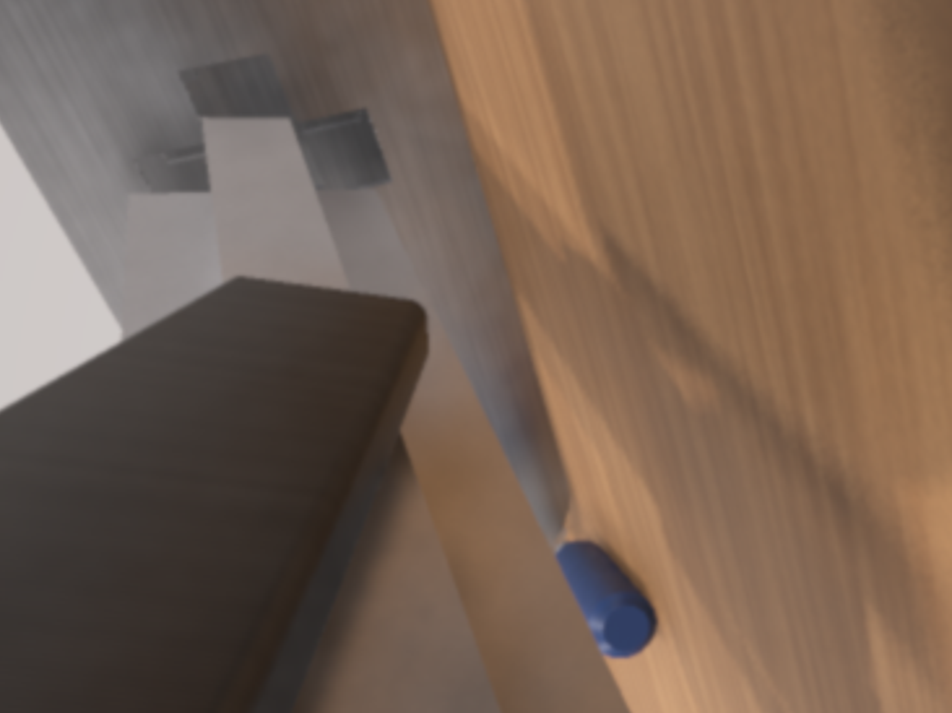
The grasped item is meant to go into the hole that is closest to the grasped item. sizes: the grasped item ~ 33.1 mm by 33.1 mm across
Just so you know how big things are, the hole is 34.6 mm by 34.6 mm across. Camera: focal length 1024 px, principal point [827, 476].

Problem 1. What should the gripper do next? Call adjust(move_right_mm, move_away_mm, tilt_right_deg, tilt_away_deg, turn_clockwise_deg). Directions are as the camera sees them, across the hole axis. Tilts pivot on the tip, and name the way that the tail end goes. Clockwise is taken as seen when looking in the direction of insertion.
adjust(3.0, -4.5, 0, 3, -14)
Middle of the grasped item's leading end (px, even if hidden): [263, 226]
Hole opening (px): [270, 171]
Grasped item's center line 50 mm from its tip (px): [295, 368]
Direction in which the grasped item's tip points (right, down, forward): [-0.47, -0.52, 0.71]
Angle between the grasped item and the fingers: 28 deg
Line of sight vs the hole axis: 20 deg
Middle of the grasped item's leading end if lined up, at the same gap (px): [277, 196]
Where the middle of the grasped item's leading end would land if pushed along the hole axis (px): [257, 199]
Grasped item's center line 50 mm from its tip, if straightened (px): [301, 383]
